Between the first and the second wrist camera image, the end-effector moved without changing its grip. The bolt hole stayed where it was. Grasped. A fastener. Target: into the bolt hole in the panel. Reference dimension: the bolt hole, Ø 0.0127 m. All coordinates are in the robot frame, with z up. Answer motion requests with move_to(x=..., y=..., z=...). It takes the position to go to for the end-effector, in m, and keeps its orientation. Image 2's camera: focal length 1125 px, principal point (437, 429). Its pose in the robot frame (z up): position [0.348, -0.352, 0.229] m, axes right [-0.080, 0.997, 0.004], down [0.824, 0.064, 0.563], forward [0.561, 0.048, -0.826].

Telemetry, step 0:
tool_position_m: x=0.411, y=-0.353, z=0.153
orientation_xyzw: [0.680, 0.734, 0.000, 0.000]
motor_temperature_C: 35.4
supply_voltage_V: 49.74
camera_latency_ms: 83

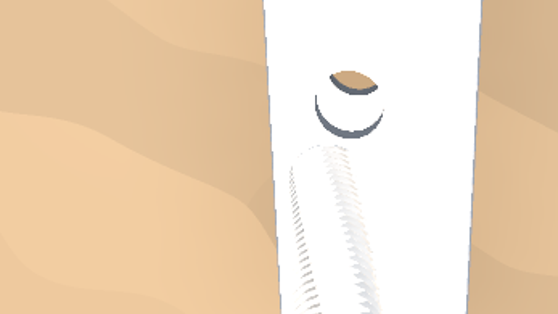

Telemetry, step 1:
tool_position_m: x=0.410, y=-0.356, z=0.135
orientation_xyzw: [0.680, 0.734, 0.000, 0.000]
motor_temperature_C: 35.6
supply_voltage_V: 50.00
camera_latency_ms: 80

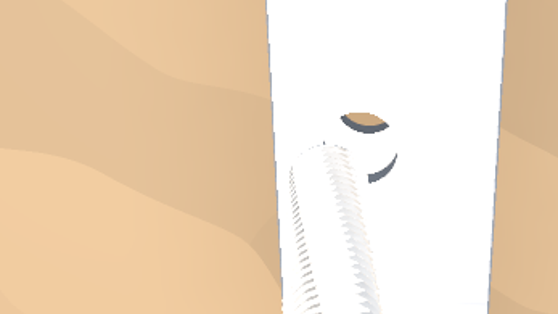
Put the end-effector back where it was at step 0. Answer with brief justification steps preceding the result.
Now at x=0.410, y=-0.356, z=0.135
Move by x=0.001, y=0.003, z=0.018
x: 0.410 + 0.001 = 0.411
y: -0.356 + 0.003 = -0.353
z: 0.135 + 0.018 = 0.153
Final answer: move_to(x=0.411, y=-0.353, z=0.153)
